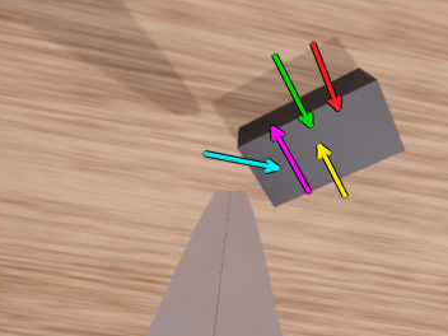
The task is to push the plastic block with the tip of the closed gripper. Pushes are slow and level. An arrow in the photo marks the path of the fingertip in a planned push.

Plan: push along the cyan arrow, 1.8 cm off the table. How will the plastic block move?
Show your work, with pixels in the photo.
The push goes from (205, 153) to (277, 167).
In the photo, it goes mostly right.
The center of mass is at (316, 138).
The push's line passes below the center of mass.
Pushing right, below the center of mass, turns it counterclockwise.
Answer: It slides, and turns counterclockwise by about 15° (seen from above).
